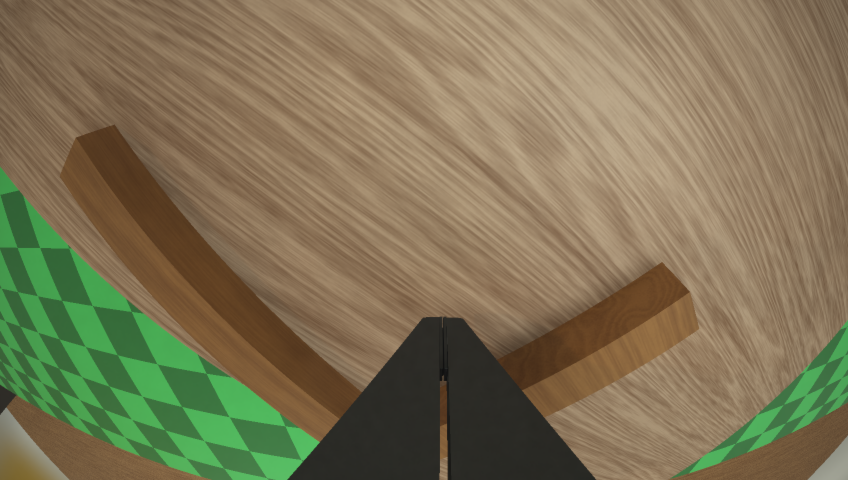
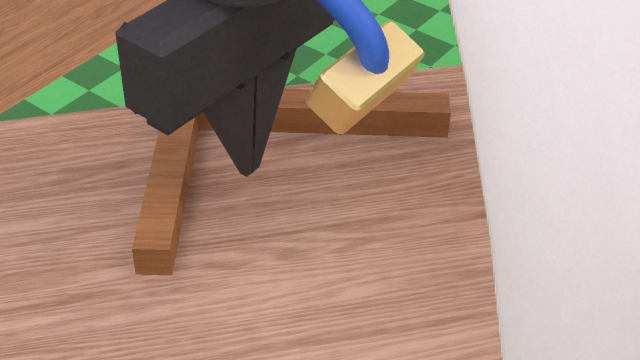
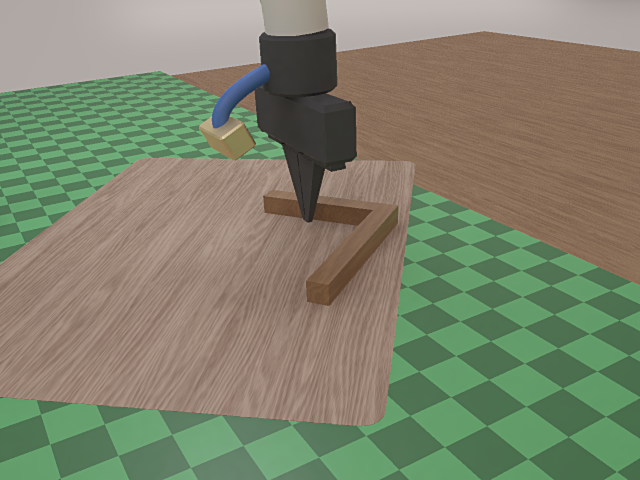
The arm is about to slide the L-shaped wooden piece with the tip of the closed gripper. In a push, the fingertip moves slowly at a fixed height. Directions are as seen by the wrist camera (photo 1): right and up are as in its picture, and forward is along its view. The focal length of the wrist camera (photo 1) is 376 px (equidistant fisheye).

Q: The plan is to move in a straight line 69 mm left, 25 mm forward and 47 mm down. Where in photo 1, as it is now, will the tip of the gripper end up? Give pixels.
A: (262, 417)

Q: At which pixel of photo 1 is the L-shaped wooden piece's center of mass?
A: (359, 359)

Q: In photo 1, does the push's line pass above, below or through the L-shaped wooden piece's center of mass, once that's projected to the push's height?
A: Through it

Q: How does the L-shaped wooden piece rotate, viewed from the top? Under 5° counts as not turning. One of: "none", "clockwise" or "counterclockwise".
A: none

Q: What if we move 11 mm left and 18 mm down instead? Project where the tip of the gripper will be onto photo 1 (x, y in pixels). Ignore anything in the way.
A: (403, 384)

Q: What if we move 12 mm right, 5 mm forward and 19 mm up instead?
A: (485, 252)

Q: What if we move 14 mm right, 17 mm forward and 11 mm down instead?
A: (482, 343)

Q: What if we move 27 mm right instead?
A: (536, 320)
